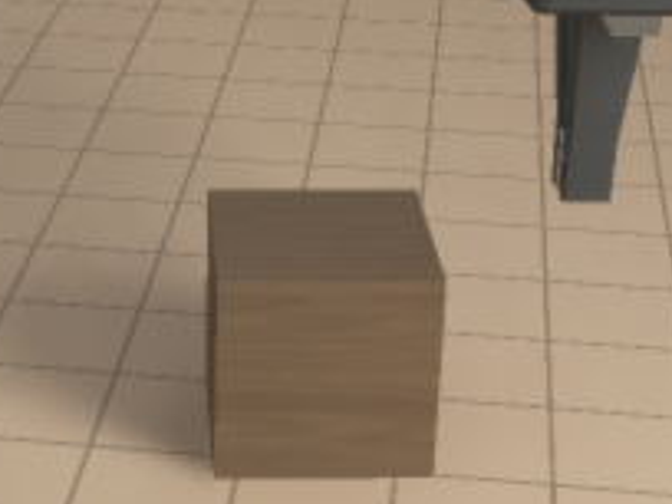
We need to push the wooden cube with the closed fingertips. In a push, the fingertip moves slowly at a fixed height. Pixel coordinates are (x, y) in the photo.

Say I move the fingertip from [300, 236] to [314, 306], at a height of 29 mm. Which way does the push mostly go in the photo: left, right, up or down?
down

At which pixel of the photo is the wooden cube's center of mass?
[317, 330]

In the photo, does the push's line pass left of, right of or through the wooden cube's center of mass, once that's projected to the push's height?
Through it

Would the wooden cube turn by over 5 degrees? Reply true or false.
false
